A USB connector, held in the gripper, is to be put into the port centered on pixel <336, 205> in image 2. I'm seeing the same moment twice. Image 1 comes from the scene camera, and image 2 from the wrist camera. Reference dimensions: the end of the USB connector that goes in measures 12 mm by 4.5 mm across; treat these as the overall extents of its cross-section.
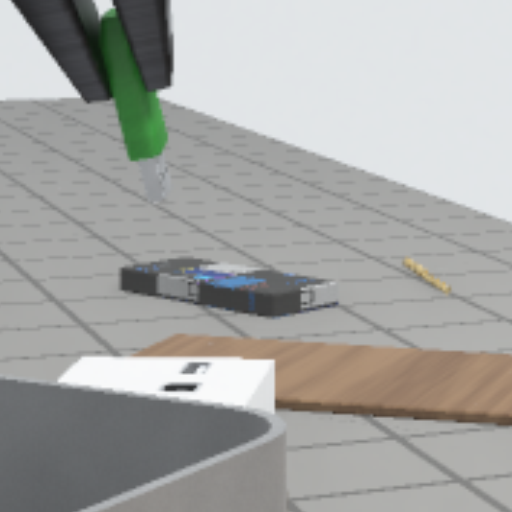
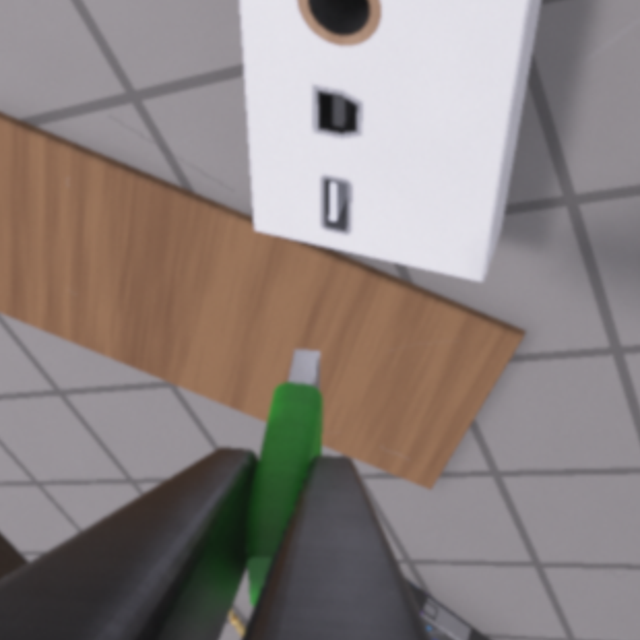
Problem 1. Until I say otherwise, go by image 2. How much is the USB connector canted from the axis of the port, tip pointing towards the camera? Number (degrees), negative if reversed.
-12

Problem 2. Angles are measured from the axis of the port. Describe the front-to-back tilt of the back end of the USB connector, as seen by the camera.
Leaning toward the camera

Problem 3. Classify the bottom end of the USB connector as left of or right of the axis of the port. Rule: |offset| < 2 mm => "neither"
right

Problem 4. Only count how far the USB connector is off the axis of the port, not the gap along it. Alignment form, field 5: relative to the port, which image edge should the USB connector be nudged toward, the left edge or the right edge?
Left edge

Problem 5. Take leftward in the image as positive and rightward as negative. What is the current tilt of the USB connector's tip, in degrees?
8°

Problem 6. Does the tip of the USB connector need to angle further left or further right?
Further right
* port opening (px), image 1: (195, 368)
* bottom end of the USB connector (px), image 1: (160, 195)
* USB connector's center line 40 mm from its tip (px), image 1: (122, 43)
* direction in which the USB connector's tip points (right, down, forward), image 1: [0.18, 0.95, 0.26]
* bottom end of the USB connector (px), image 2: (307, 376)
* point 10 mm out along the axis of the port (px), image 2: (320, 238)
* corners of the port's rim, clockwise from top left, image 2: (324, 178), (348, 183), (347, 231), (324, 226)
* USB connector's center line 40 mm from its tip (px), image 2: (275, 544)
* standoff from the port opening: 44 mm
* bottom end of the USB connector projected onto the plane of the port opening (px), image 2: (377, 217)
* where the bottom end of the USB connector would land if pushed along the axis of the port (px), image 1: (162, 367)

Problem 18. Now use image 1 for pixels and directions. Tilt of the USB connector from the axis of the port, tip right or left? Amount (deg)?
right, 13°

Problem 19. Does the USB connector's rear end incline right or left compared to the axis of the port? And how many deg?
left, 13°
